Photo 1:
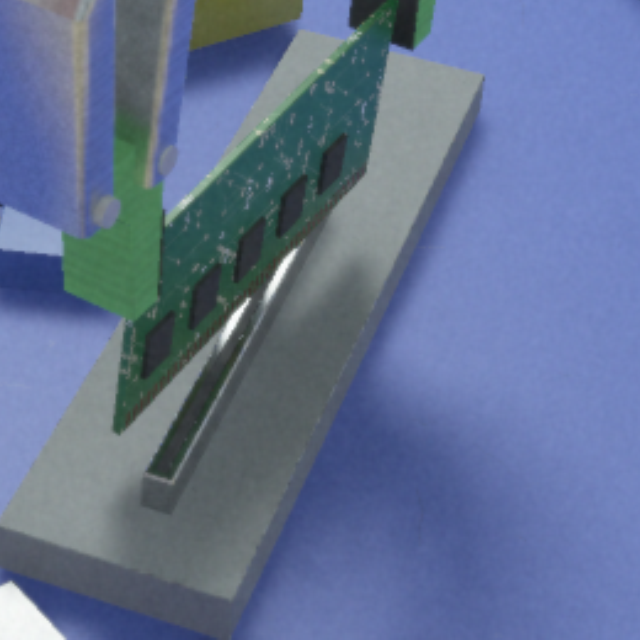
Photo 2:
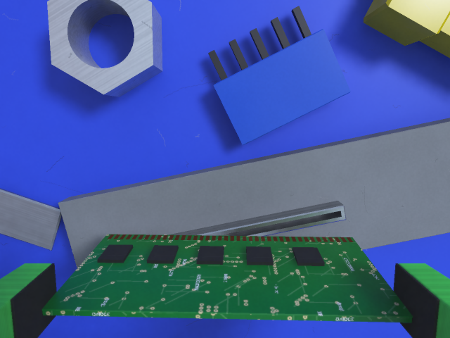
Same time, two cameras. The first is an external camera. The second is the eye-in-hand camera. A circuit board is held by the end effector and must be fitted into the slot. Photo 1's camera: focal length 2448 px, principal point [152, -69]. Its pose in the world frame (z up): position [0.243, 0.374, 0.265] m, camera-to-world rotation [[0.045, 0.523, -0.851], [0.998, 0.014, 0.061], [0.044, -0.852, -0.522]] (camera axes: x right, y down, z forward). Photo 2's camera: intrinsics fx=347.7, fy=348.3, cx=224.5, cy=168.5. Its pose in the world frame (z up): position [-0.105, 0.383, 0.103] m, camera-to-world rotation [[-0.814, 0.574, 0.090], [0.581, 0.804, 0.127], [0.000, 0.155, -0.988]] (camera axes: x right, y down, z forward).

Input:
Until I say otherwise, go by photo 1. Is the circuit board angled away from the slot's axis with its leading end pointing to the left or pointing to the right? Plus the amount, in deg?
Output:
left, 3°
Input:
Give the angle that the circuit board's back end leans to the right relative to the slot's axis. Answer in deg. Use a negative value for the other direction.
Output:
+3
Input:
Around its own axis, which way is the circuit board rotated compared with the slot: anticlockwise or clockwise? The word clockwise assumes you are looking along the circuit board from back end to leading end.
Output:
clockwise
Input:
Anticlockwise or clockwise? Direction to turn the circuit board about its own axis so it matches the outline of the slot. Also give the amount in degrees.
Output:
anticlockwise, 12°
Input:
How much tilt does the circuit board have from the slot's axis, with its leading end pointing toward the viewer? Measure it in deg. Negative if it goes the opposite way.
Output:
-4
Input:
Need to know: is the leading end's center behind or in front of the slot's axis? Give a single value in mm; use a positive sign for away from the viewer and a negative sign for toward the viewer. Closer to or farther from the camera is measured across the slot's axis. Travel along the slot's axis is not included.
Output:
+2.2
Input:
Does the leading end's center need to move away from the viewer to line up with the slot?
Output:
no
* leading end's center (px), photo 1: [247, 294]
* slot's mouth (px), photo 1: [245, 317]
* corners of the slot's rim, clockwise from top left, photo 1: [310, 187], [321, 190], [170, 468], [158, 464]
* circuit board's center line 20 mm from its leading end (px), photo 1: [260, 208]
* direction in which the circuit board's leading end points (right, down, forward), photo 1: [-0.09, 0.81, 0.58]
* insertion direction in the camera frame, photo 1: [-0.04, 0.85, 0.52]
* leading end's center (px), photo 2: [228, 237]
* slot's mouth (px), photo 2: [222, 237]
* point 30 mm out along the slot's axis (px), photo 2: [222, 278]
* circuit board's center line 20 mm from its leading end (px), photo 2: [226, 268]
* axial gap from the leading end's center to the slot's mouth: 3.1 mm
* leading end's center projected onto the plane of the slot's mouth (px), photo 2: [228, 234]
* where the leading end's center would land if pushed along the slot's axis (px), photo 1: [246, 308]
